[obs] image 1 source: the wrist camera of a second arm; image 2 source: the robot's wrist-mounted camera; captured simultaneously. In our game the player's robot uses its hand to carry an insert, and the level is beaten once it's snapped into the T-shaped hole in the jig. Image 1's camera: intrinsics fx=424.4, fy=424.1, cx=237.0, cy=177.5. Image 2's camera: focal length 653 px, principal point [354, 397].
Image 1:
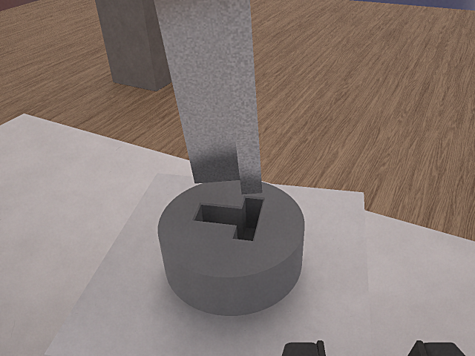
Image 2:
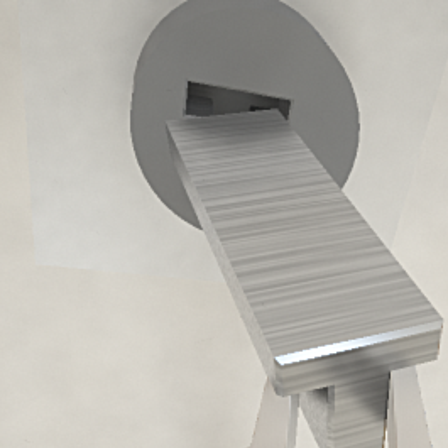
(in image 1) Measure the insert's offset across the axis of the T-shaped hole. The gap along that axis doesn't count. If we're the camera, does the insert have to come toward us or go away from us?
toward us

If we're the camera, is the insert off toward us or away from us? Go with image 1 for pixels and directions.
away from us

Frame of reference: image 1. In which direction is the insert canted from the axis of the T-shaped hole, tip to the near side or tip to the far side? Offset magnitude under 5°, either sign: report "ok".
Far side

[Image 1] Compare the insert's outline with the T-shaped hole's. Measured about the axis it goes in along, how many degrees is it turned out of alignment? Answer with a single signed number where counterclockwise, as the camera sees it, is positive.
+12.9 degrees

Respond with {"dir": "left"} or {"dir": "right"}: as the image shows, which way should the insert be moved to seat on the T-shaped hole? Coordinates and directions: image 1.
{"dir": "left"}

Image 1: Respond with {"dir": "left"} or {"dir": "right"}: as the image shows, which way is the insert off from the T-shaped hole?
{"dir": "right"}

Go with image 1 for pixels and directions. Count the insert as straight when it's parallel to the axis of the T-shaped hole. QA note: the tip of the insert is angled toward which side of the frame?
Right
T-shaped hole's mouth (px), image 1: [227, 214]
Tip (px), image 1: [227, 173]
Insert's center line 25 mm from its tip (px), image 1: [223, 140]
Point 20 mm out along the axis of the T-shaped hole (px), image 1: [225, 189]
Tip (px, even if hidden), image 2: [227, 168]
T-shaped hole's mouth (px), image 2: [234, 143]
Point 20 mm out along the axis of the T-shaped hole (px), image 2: [239, 162]
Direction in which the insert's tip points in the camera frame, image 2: [-0.37, -0.66, 0.66]
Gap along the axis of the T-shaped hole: 28.0 mm
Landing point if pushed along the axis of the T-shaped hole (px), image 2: [221, 140]
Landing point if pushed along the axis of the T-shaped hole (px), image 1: [230, 209]

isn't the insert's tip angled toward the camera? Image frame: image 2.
yes
